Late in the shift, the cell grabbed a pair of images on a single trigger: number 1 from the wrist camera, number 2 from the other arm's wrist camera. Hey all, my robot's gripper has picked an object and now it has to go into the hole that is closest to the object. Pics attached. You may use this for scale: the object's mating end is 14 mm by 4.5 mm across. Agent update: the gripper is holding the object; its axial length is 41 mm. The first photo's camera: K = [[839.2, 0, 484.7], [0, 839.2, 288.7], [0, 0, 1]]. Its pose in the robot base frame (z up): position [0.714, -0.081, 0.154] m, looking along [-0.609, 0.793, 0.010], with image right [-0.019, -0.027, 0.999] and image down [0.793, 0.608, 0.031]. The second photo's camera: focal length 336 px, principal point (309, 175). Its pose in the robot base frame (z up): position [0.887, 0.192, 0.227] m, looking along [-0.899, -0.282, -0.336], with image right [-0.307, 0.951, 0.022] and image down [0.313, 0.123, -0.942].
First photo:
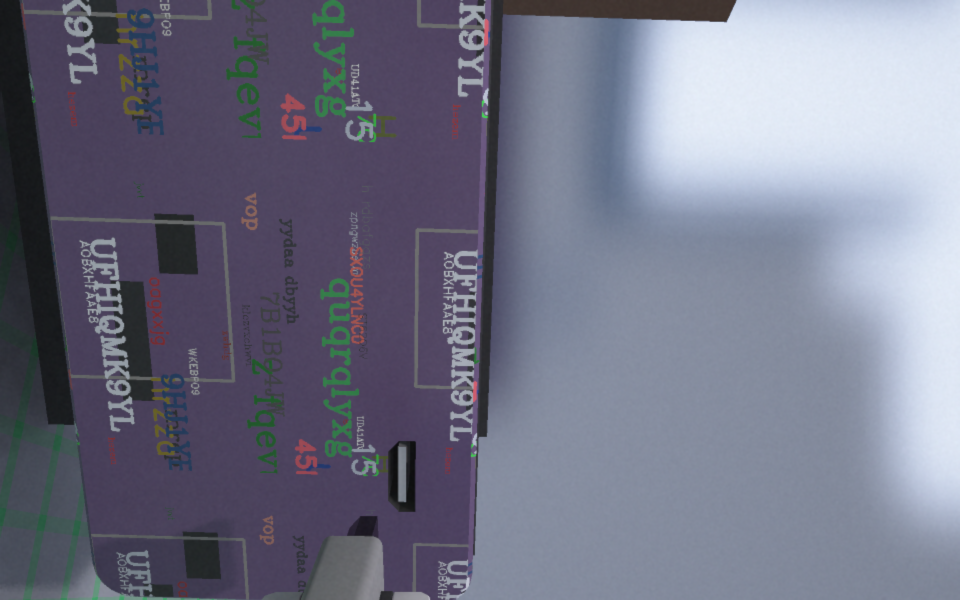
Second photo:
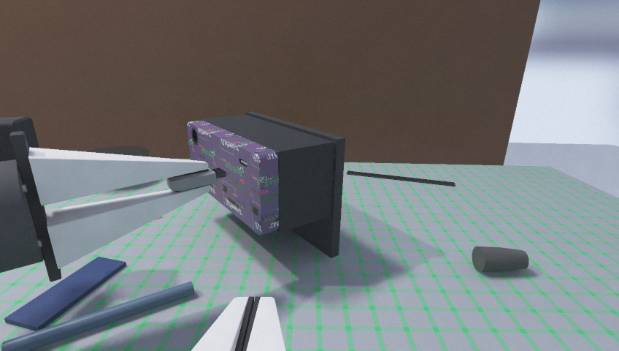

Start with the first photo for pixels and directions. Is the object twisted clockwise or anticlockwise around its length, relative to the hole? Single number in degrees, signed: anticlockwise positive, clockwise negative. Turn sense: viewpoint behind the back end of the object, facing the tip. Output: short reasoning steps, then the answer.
Across its tip, its midline runs from (351, 554) to (379, 554)
Matched to the hole, that would run from (351, 553) to (379, 554)
So it's rolled about 2° anticlockwise
So: 2
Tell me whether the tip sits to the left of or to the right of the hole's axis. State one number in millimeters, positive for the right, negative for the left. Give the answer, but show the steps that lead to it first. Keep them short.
Tip at (365, 554), hole at (401, 476)
Gap along the axis ≈ 19.2 mm
Pushed straight in, it lands at (379, 489)
Its miss has a component of 19.1 px to the left
Scale that way ≈ 5.56 px/mm
Offset = 19.1 / 5.56 = 3.4 mm
So: -3.4
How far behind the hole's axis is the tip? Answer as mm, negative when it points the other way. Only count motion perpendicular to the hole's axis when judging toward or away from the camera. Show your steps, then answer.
The first photo: tip at (365, 554), hole at (401, 476)
The second photo: tip at (223, 172), hole at (243, 162)
Let g be the gap along the axis, d the offset away from the first photo's camera, and s the offset to the right in the first photo
s ≈ -3.4 mm
In the first photo it looks 12.7 mm out along the axis: 0.51 g + 0.86 d + 0.02 s = 12.7
In the second photo it looks 16.8 mm out along the axis: 0.91 g - 0.37 d - 0.21 s = 16.8
Solving: g = 19.1 mm, d = 3.5 mm
So: 3.5
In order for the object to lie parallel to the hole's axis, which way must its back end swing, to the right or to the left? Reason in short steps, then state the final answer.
Tip at (365, 554)
10 mm back along its center line: (354, 593)
If it were straight, that would be at (356, 595)
The difference has a component of 2.4 px to the left
At about 6.8 px/mm, that's 2.4 / 6.8 = 0.4 mm
Its back end leans asin(0.4 / 10) = 2° that way, so its tip points to the right
So: right
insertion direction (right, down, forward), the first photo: [0.00, -0.31, 0.95]
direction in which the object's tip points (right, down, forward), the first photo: [0.03, -0.27, 0.96]
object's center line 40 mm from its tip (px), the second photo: (171, 183)
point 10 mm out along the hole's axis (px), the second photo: (232, 164)
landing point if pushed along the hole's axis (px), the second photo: (244, 168)
